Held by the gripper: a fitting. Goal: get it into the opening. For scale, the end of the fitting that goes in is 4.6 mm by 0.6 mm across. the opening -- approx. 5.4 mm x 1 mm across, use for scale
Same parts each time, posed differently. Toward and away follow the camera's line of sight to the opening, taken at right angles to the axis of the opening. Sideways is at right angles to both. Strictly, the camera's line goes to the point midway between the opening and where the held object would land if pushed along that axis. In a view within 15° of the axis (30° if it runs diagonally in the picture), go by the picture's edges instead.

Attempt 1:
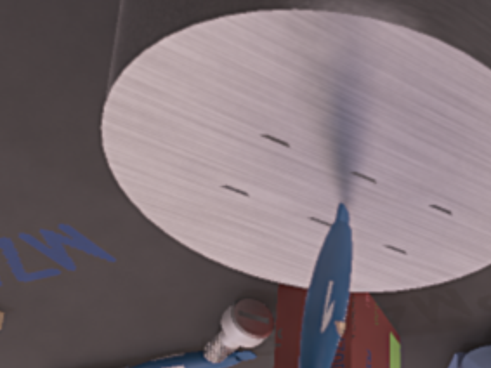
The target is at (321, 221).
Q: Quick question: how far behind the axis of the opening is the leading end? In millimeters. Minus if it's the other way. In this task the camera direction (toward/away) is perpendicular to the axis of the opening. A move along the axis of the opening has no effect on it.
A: -5.2

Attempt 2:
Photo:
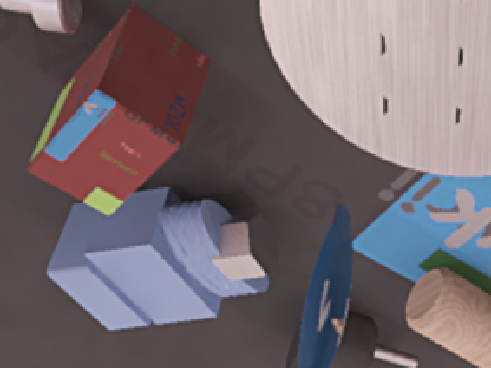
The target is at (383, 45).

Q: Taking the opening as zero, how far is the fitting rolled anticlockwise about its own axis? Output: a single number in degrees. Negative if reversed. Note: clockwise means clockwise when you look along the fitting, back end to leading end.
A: 28

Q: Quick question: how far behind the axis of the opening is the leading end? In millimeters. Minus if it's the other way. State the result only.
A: -0.8
